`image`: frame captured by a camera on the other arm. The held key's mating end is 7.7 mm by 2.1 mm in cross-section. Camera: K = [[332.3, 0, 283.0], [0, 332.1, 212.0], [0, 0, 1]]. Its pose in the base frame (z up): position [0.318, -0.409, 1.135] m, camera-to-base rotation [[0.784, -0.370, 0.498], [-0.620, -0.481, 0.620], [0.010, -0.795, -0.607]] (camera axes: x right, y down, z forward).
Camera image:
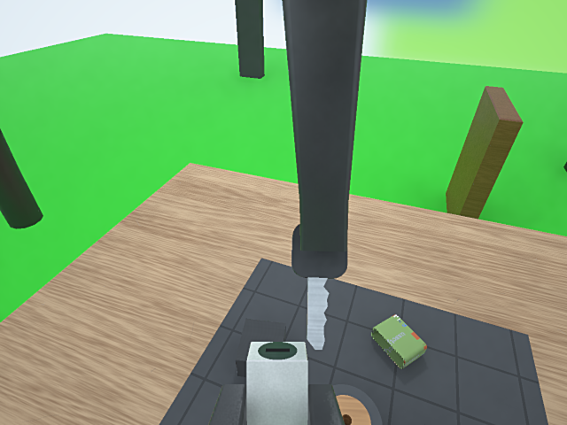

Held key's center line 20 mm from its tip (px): (318, 288)

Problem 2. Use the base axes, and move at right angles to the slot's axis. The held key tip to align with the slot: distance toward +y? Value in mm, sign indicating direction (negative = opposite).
10.3

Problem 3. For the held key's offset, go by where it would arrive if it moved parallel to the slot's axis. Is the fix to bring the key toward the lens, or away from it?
Away from the lens, 2.2 mm.

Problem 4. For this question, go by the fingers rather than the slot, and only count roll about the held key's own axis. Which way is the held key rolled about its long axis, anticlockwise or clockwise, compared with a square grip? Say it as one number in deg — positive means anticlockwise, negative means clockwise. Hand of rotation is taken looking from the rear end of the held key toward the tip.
9

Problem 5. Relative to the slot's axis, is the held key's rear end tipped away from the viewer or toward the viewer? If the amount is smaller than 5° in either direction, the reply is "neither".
Away

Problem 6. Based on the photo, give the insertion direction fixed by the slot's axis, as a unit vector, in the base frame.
[-0.35, -0.45, -0.82]
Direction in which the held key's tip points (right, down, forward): [-0.04, 0.96, -0.27]
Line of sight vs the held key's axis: 84°

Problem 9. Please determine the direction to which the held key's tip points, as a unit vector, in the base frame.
[-0.52, -0.61, -0.60]
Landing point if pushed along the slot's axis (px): (318, 354)
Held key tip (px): (318, 349)

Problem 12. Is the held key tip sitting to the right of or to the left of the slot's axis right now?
Right

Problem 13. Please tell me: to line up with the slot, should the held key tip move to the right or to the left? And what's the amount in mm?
13.9 mm left
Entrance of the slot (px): (277, 350)
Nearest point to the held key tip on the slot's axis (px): (277, 345)

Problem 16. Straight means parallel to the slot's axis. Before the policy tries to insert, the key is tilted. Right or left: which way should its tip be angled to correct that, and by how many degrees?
Right, 2 degrees
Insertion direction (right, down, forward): [0.00, 1.00, 0.05]
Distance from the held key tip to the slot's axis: 14.1 mm
